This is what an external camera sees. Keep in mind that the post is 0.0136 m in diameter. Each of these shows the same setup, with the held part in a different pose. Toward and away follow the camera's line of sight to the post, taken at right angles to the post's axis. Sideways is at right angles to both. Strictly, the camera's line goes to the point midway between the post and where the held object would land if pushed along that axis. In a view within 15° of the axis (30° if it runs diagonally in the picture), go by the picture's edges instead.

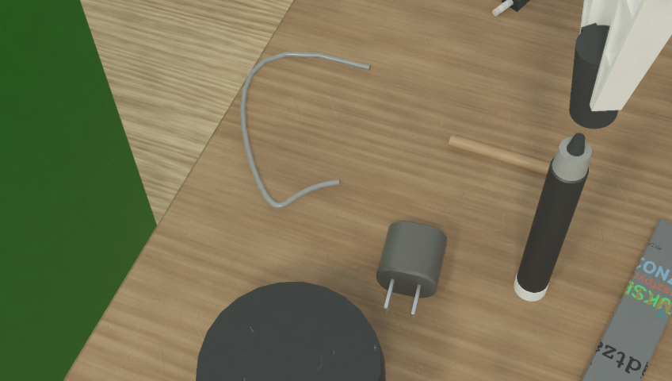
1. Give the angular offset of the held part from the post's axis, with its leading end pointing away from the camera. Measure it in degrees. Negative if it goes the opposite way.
+7

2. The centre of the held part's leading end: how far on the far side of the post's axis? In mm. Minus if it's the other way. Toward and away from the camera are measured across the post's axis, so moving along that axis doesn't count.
+1.1
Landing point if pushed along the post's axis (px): (584, 136)

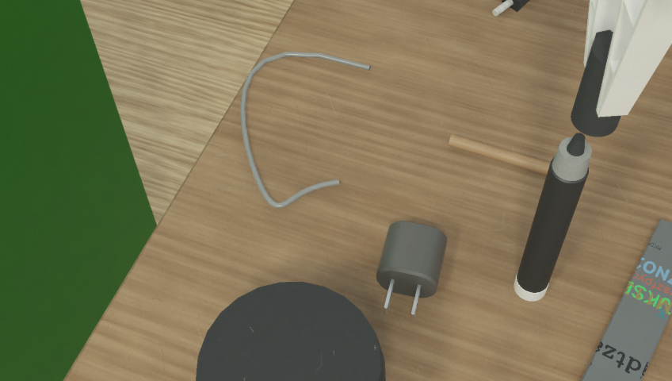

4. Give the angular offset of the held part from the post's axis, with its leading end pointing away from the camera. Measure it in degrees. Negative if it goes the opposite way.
0

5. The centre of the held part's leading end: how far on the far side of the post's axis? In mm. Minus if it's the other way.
+1.6
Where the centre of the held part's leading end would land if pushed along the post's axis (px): (588, 136)
